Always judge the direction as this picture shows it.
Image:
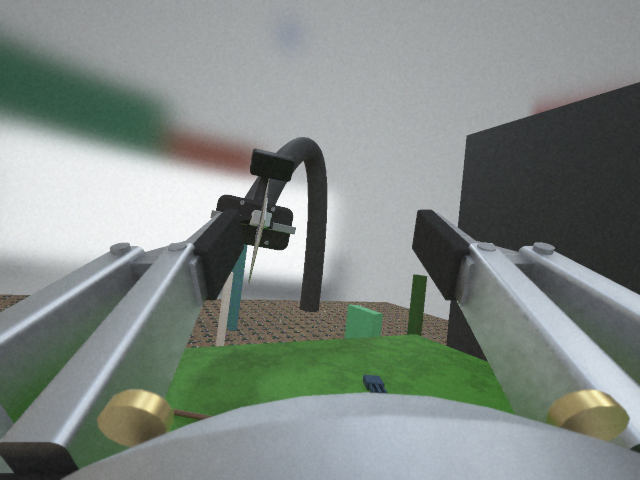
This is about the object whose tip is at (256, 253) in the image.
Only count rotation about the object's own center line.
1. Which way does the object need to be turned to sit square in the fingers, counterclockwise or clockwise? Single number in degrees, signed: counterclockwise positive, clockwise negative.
-0.2
